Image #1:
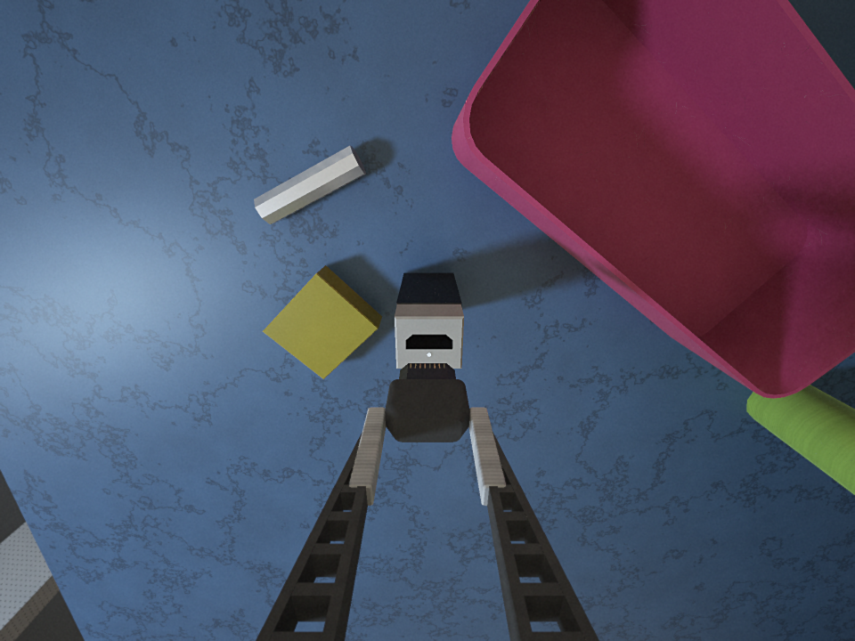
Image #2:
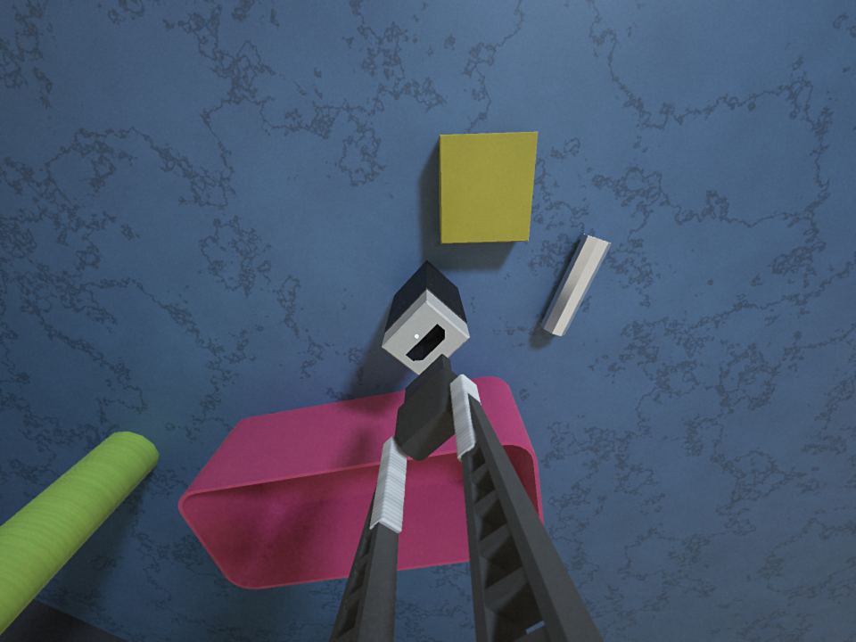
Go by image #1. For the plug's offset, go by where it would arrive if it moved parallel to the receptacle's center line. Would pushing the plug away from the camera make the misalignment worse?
No
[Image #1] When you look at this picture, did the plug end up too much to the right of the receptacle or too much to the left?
left
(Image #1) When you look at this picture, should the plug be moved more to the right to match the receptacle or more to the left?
right
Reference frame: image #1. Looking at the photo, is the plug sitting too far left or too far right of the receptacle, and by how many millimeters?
Too far left, 0.9 mm
